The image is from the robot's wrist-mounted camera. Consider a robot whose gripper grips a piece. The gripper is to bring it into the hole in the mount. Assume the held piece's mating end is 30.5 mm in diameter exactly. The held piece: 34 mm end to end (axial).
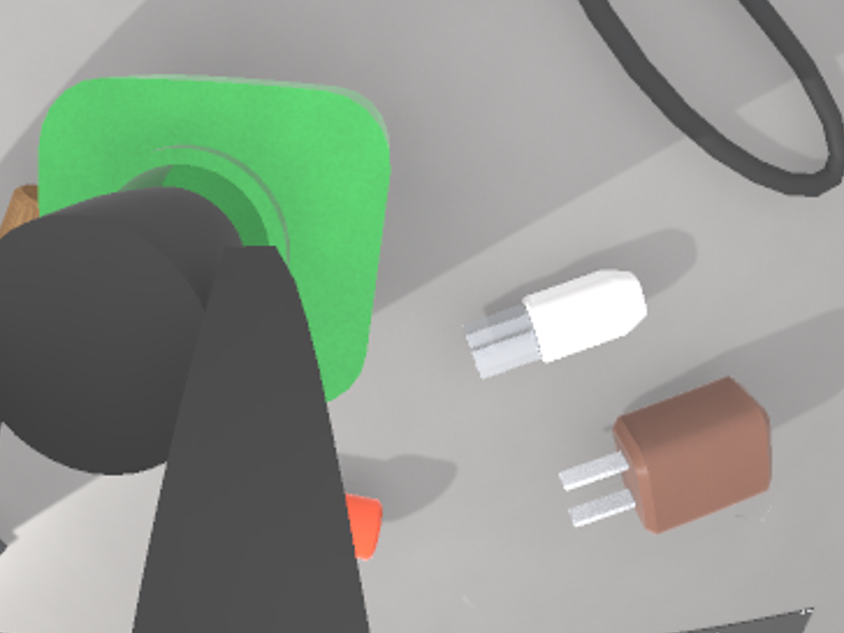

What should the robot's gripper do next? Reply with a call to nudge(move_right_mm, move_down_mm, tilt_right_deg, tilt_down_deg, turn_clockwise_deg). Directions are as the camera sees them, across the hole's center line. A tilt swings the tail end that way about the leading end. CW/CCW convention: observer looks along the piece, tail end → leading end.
nudge(0.1, 0.0, 0, 0, 0)
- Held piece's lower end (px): (167, 267)
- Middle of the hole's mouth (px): (181, 254)
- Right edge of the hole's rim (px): (270, 252)
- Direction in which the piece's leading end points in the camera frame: [0.00, -0.41, 0.91]
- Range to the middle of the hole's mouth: 11.4 cm
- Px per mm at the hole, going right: 5.6
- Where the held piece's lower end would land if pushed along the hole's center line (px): (180, 254)
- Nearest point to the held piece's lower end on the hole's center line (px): (168, 267)
